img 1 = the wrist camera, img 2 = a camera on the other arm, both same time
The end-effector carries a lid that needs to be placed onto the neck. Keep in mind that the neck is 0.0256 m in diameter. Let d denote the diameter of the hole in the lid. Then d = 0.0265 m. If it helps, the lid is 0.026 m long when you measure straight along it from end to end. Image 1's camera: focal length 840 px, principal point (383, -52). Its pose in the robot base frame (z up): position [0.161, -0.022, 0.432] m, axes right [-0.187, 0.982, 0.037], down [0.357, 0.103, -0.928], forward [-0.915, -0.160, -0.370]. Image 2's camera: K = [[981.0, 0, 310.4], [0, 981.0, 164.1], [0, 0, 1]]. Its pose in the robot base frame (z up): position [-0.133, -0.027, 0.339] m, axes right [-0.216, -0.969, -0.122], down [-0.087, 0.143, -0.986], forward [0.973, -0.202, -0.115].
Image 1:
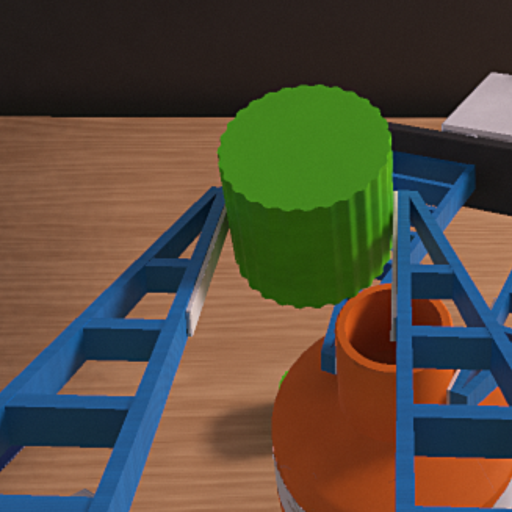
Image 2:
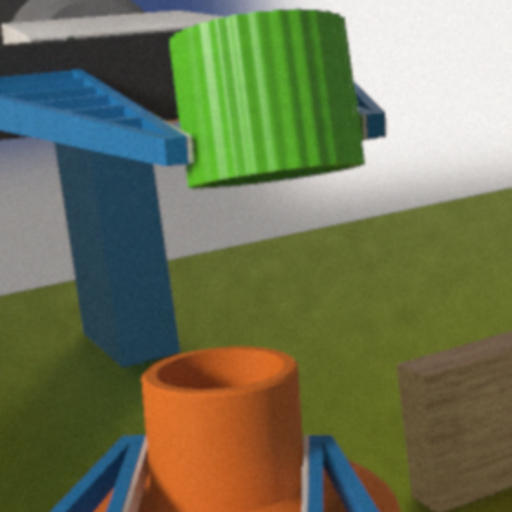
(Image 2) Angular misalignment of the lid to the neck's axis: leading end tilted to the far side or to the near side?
near side
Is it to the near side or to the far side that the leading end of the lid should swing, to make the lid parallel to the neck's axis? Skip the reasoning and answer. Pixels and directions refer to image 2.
far side
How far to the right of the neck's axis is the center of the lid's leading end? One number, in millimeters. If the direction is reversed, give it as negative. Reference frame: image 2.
+11.7
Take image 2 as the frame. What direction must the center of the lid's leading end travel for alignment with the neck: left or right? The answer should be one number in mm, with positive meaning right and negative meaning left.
-11.7
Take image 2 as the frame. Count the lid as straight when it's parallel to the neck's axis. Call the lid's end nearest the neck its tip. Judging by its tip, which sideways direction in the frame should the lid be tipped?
Left
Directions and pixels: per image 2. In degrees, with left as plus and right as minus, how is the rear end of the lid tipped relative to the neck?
+4°
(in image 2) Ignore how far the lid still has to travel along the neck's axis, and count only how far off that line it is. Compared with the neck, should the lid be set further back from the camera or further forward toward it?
Further forward
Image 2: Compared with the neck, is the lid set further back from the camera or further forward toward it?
Further back
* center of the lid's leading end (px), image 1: (314, 238)
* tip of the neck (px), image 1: (393, 324)
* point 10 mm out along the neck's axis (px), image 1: (392, 288)
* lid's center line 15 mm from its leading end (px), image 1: (309, 184)
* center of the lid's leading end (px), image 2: (277, 176)
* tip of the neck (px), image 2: (220, 368)
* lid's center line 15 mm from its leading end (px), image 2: (266, 91)
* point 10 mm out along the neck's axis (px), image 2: (216, 308)
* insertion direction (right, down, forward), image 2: [0.06, 0.99, 0.10]
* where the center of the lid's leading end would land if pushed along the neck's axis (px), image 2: (287, 343)
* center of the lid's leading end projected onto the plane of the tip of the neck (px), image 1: (322, 353)
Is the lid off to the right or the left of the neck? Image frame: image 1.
It's off to the left.
